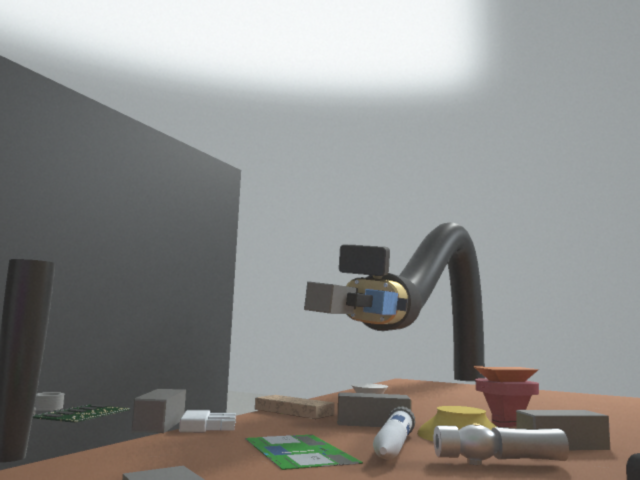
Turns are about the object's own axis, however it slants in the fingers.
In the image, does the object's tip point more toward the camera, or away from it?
Toward
